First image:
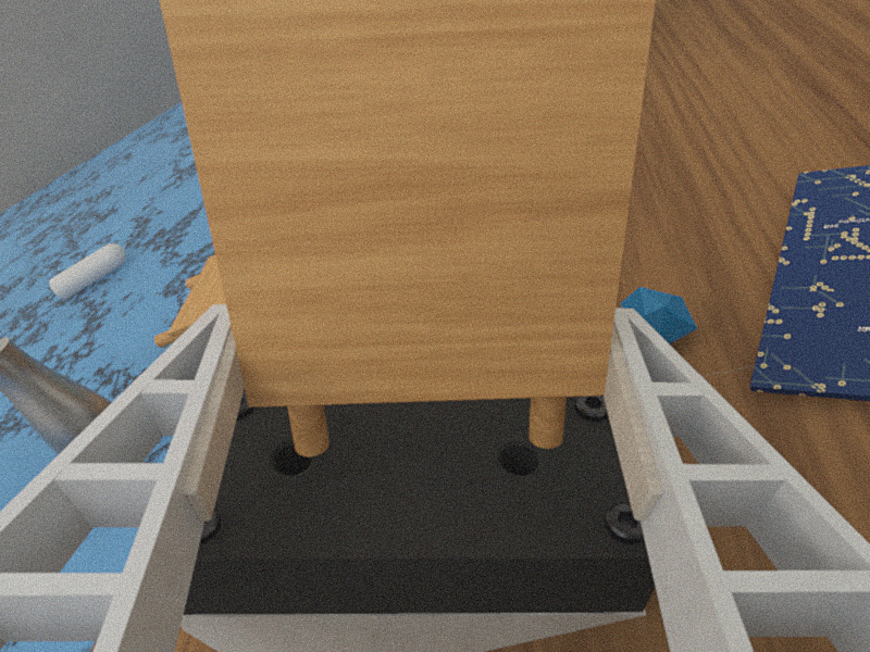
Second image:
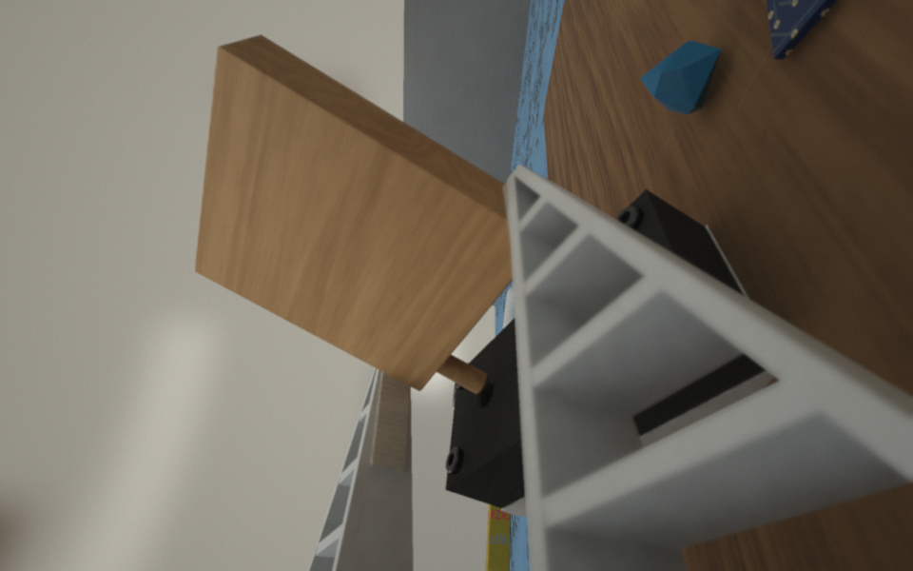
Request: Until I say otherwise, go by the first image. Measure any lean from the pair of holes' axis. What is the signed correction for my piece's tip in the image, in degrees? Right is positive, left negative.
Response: -2.9°

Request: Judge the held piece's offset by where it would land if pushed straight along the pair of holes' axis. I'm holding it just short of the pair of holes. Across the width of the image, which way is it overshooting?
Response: To the right.

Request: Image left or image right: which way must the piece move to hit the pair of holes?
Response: Image left

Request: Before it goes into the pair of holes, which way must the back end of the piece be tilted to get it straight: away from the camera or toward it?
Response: The back end must be tilted 9.8° toward the camera.
